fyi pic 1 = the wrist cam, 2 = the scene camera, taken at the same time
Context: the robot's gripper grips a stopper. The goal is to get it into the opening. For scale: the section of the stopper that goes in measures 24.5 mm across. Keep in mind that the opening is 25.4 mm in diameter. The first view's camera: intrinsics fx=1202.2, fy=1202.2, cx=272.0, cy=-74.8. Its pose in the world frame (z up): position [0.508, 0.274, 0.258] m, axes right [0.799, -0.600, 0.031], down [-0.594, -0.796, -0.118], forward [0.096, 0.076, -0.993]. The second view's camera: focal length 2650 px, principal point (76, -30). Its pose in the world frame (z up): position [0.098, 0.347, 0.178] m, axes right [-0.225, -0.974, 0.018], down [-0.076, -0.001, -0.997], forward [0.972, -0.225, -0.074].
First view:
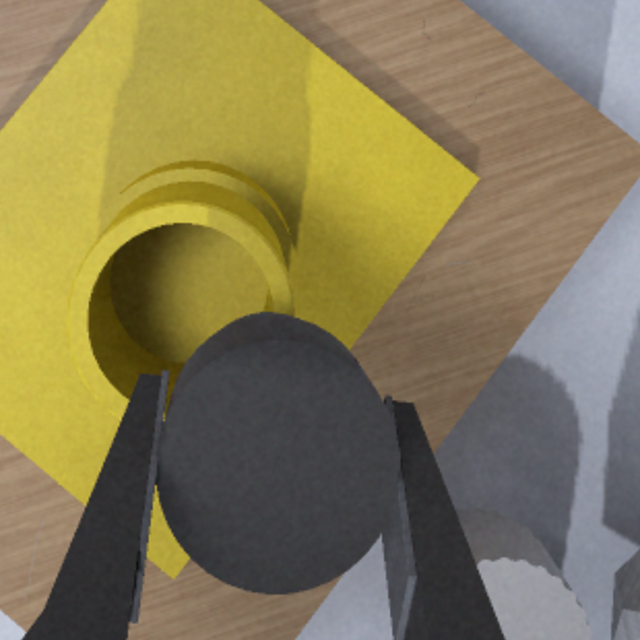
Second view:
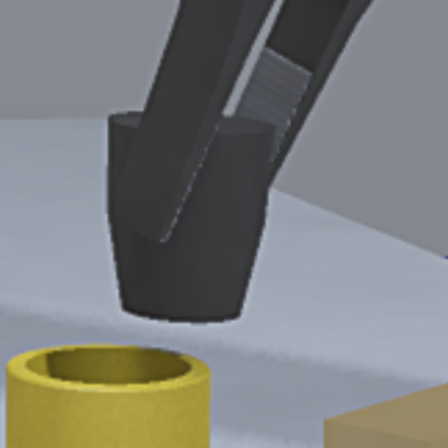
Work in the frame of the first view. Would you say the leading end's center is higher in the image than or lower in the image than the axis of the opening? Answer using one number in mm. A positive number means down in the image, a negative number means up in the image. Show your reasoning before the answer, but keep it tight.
Leading end at (266, 385), opening at (181, 318)
Gap along the axis ≈ 7.0 mm
Pushed straight in, it lands at (265, 371)
Its miss has a component of 53.9 px down in the image
Scale that way ≈ 7.62 px/mm
Offset = 53.9 / 7.62 = 7.1 mm
Answer: 7.1
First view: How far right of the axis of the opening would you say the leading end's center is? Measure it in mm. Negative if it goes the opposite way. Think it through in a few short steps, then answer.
Leading end at (266, 385), opening at (181, 318)
Gap along the axis ≈ 7.0 mm
Pushed straight in, it lands at (265, 371)
Its miss has a component of 84.2 px right
Scale that way ≈ 7.38 px/mm
Offset = 84.2 / 7.38 = 11.4 mm
Answer: 11.4
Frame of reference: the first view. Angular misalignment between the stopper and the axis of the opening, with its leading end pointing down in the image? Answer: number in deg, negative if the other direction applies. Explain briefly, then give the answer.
Leading end at (266, 385)
20 mm back along its center line: (274, 437)
If it were straight, that would be at (271, 431)
The difference has a component of 5.9 px down in the image
At about 9.22 px/mm, that's 5.9 / 9.22 = 0.6 mm
Its rear end leans asin(0.6 / 20) = 2° that way, so its leading end points up in the image
Answer: -2
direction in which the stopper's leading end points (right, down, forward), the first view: [-0.05, 0.09, 1.00]
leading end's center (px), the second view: (180, 310)
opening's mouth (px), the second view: (108, 365)
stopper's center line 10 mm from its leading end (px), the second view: (184, 246)
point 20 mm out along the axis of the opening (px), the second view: (111, 234)
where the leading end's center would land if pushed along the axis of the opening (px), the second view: (179, 355)
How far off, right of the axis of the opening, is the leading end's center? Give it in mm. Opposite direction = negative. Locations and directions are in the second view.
10.9
